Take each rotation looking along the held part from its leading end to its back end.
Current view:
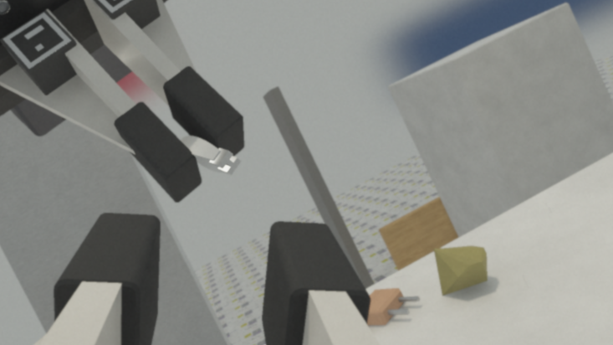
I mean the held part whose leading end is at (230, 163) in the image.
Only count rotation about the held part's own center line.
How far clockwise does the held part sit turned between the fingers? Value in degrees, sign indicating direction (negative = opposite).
-16.1
